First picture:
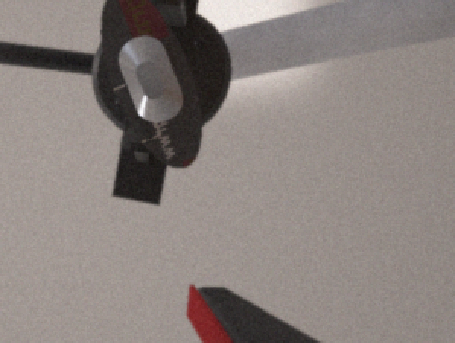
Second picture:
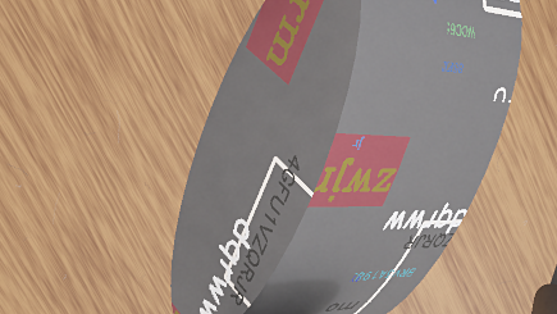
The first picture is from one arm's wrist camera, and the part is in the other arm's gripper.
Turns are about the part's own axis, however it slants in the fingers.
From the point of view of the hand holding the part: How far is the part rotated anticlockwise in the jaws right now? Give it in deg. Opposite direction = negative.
-31
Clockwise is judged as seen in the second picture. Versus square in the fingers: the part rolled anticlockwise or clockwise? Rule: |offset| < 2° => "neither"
clockwise
